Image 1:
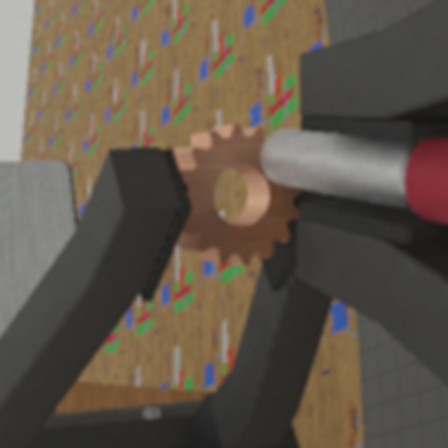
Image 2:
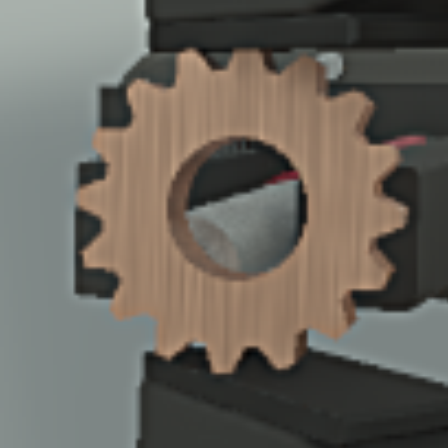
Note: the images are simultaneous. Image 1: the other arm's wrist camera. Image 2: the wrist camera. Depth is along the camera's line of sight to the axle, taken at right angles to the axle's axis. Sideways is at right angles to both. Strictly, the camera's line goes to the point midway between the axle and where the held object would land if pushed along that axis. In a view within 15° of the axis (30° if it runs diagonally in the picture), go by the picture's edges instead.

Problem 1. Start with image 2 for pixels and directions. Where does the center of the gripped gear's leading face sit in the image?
(252, 205)
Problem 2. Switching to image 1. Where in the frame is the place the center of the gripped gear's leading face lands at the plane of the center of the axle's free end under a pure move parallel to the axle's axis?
(249, 197)
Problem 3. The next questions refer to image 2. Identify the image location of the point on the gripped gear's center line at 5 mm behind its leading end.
(242, 207)
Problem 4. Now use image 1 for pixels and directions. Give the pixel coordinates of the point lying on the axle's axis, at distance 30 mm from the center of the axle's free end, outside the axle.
(211, 145)
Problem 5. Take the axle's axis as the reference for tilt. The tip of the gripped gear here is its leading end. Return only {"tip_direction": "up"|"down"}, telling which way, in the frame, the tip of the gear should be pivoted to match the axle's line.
{"tip_direction": "down"}
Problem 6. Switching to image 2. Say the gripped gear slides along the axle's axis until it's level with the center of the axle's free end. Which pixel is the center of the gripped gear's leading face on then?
(261, 203)
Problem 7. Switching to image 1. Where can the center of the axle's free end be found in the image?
(281, 155)
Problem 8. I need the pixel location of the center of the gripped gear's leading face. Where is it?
(242, 195)
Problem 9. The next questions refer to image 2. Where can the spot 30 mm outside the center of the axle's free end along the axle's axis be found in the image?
(36, 332)
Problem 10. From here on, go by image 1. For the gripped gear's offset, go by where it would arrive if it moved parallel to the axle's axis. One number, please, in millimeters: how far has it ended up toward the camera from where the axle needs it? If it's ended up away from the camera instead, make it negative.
+4 mm
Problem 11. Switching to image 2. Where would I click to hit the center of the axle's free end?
(178, 274)
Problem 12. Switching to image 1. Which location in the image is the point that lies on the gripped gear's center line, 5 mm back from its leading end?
(228, 195)
